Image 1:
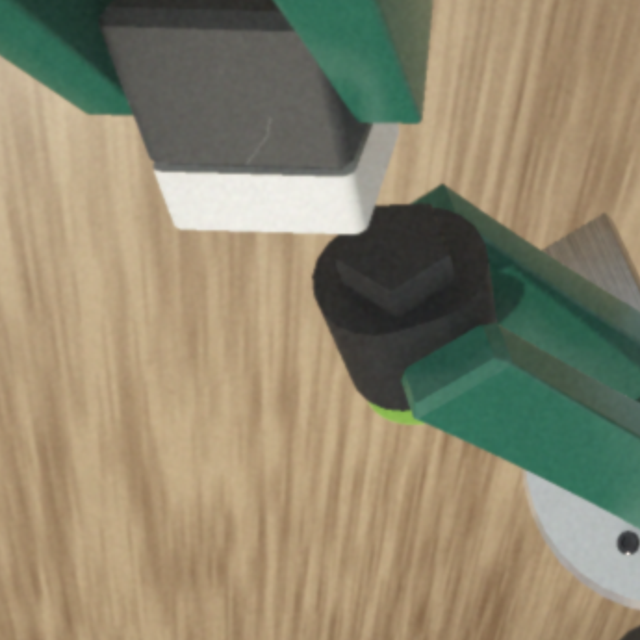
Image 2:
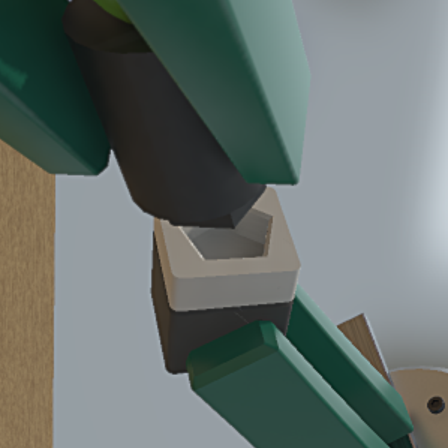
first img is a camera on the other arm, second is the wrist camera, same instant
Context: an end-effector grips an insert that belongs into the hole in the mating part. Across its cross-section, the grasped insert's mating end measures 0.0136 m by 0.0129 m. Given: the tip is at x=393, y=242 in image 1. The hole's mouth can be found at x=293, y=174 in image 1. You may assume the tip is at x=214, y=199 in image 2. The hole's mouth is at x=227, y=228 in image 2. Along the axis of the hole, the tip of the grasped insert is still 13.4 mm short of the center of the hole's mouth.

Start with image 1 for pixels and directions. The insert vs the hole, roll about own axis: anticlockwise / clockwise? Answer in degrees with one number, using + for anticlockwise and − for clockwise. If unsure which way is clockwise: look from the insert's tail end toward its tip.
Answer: -24
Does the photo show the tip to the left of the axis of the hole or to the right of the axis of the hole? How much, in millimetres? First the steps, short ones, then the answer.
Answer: Tip at x=393, y=242, hole at x=293, y=174
Gap along the axis ≈ 13.4 mm
Pushed straight in, it lands at x=376, y=151
Its miss has a component of 86.5 px to the right
Scale that way ≈ 9.53 px/mm
Offset = 86.5 / 9.53 = 9.1 mm
Answer: Right, 9.1 mm
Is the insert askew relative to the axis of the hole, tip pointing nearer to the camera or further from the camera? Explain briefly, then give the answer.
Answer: Tip at x=393, y=242
30 mm back along its center line: x=424, y=352
If it were straight, that would be at x=424, y=403
The difference has a component of 43.4 px further from the camera
At about 5.27 px/mm, that's 43.4 / 5.27 = 8.2 mm
Its tail end leans asin(8.2 / 30) = 16° that way, so its tip points nearer to the camera
Answer: Nearer
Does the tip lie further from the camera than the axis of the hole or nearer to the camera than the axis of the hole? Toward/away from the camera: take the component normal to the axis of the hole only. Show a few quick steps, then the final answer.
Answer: Image 1: tip at x=393, y=242, hole at x=293, y=174
Image 2: tip at x=214, y=199, hole at x=227, y=228
Let g be the gap along the axis, d the offset away from image 1's camera, and s the offset to the right in image 1
s ≈ 9.1 mm
In image 1 it looks 10.4 mm out along the axis: 0.81 g - 0.59 d + 0.03 s = 10.4
In image 2 it looks -2.2 mm across the axis (right is positive): -1.0 d - 0.1 s = -2.2
Solving: g = 13.4 mm, d = 1.3 mm
Answer: Further
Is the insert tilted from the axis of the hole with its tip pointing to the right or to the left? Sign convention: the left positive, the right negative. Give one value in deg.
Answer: 4
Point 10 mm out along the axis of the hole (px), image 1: x=311, y=243
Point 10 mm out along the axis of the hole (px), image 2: x=233, y=179
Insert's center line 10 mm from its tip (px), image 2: x=196, y=140
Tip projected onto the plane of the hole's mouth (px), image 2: x=207, y=267
